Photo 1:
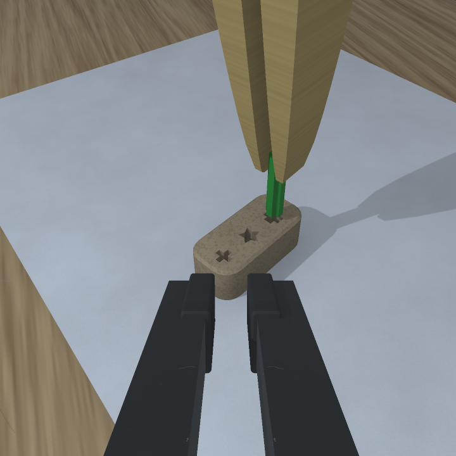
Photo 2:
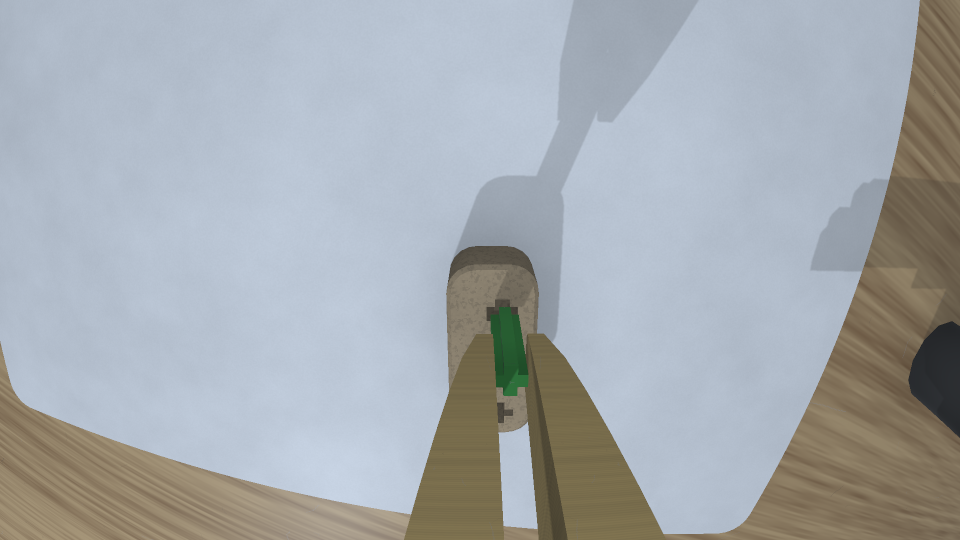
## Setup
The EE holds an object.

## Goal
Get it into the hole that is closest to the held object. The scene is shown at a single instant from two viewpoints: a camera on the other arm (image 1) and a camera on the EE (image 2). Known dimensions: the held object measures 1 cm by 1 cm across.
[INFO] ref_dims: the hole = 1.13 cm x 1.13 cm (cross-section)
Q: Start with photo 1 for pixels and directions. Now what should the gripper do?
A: Shift the object 1 mm farther from the camera. Then push it straight in.
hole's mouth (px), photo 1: [273, 216]
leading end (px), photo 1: [274, 212]
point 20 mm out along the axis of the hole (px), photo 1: [275, 191]
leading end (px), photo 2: [504, 319]
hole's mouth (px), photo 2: [502, 314]
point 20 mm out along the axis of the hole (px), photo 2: [504, 338]
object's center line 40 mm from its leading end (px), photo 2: [510, 377]
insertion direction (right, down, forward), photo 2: [0.00, -0.33, 0.94]
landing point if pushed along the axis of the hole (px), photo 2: [503, 314]
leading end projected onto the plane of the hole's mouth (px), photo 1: [273, 217]
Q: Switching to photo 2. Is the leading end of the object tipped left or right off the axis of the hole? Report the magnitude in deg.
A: 0°
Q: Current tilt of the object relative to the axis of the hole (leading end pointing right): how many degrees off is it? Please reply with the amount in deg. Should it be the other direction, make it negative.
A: 0
